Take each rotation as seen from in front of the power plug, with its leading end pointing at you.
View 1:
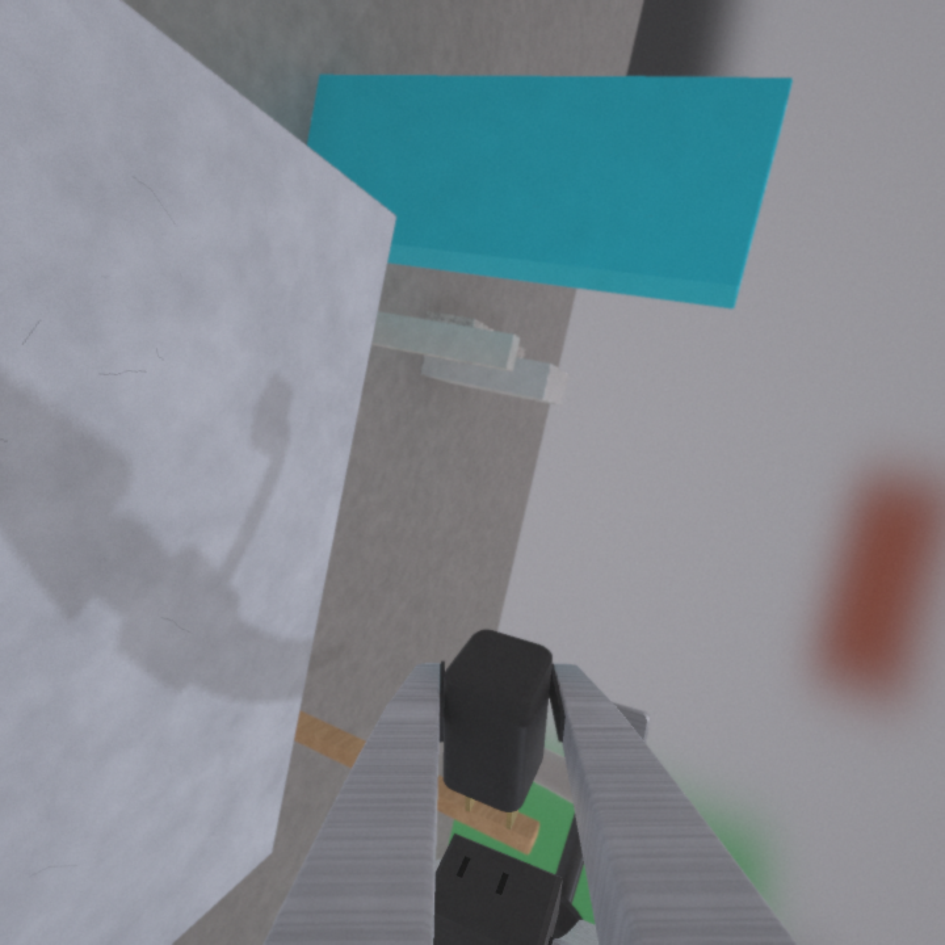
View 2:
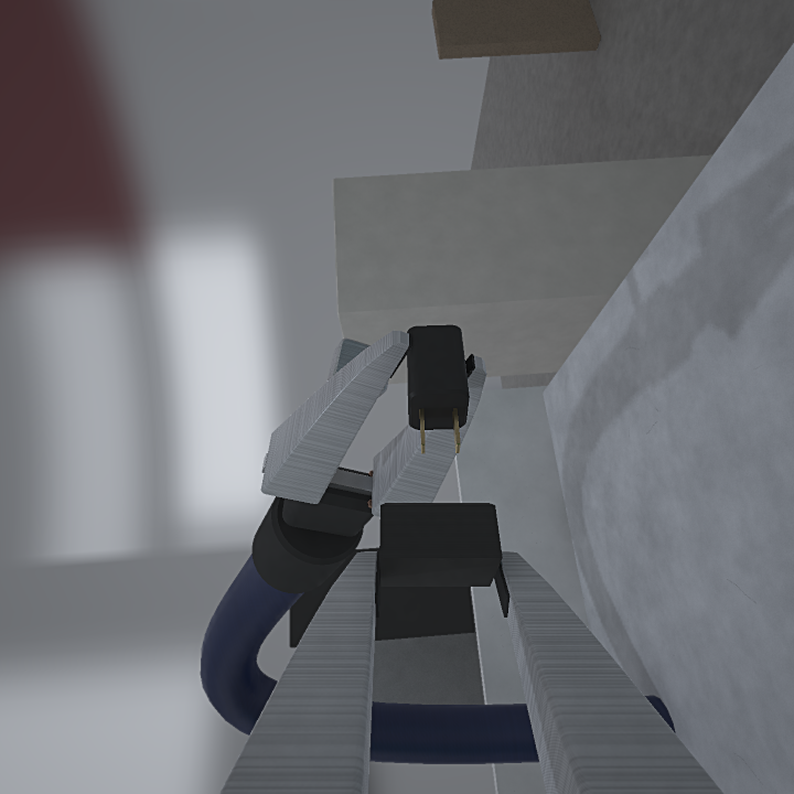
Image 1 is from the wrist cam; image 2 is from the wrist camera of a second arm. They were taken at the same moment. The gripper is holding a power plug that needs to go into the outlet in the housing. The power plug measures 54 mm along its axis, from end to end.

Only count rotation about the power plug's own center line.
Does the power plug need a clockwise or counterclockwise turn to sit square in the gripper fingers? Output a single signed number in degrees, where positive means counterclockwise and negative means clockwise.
-26

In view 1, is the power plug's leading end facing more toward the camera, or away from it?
Away

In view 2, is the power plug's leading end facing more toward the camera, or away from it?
Toward
